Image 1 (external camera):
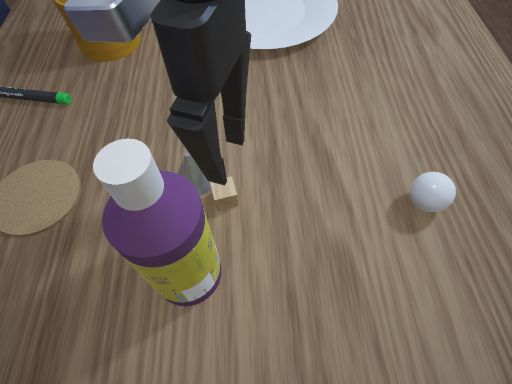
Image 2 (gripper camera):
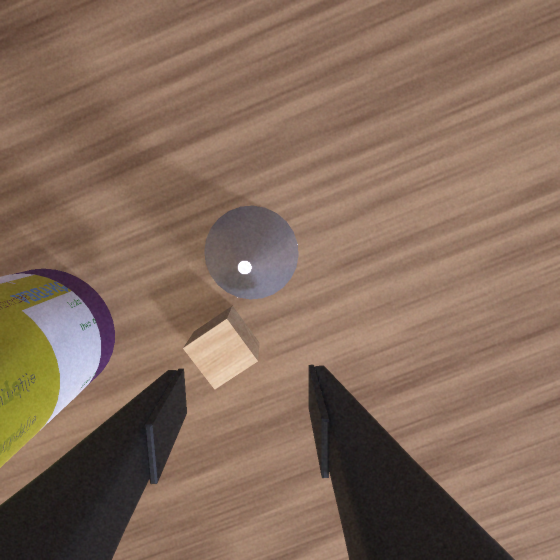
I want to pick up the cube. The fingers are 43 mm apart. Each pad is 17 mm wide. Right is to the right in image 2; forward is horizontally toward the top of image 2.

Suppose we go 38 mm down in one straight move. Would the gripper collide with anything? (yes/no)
yes
